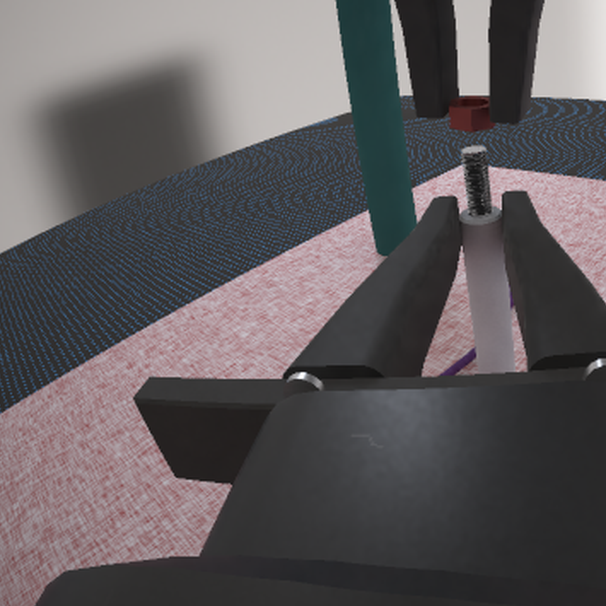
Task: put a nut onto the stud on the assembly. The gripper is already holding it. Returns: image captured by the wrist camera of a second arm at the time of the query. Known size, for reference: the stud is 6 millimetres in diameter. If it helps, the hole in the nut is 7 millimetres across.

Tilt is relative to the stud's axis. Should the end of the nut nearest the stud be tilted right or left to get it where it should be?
right
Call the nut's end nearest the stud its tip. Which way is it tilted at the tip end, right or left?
left
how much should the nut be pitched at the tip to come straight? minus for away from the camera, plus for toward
+5°
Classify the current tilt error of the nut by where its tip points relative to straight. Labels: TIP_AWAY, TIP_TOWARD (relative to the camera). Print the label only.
TIP_AWAY
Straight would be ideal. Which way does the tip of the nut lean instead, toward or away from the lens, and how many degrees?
Away from the lens, 5°
